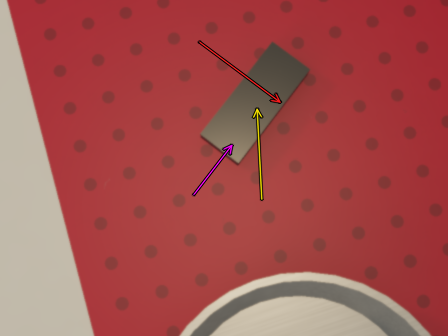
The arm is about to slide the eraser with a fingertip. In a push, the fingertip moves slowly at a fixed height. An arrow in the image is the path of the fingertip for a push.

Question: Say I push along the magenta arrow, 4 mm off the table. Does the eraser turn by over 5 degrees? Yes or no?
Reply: No
